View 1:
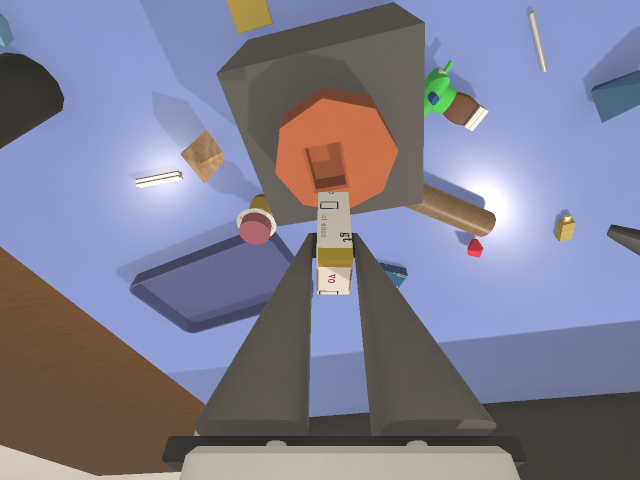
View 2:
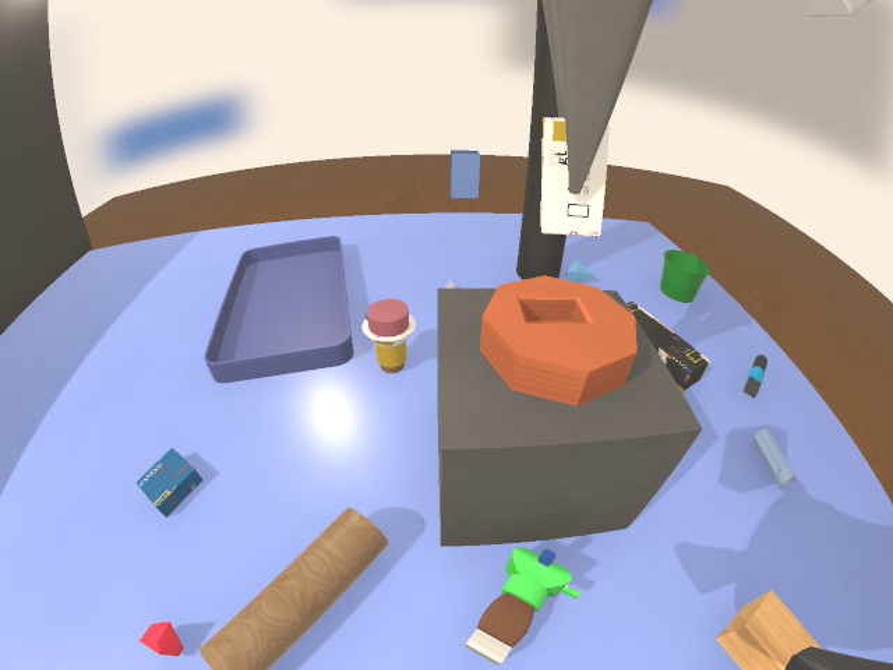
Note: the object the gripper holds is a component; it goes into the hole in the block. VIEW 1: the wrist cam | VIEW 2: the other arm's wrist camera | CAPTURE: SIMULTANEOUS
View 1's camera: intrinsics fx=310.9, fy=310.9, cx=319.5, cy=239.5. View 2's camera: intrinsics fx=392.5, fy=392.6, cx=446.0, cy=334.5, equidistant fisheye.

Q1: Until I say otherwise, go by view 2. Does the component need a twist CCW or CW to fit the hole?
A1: It needs a 12° twist CCW.
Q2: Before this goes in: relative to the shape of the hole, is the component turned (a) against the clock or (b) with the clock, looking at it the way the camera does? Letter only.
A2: b
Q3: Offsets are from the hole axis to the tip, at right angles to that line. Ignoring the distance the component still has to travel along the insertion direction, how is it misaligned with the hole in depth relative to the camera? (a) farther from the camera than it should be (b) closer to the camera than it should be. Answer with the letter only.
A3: b
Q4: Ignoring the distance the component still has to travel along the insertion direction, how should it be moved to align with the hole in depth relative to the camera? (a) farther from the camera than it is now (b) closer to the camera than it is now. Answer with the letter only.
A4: a
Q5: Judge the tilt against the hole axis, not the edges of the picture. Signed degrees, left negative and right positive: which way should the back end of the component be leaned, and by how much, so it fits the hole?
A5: +5°
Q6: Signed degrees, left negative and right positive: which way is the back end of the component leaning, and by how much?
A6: -5°
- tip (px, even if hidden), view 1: (332, 209)
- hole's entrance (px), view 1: (326, 168)
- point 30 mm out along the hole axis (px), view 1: (326, 194)
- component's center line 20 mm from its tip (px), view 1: (333, 235)
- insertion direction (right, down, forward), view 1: [0.01, -0.67, 0.74]
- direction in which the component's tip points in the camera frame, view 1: [0.02, -0.73, 0.68]
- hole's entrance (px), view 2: (554, 308)
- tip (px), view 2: (569, 229)
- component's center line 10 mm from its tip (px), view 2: (570, 207)
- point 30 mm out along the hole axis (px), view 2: (564, 253)
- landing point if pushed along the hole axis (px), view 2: (553, 312)
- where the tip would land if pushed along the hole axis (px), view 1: (331, 169)
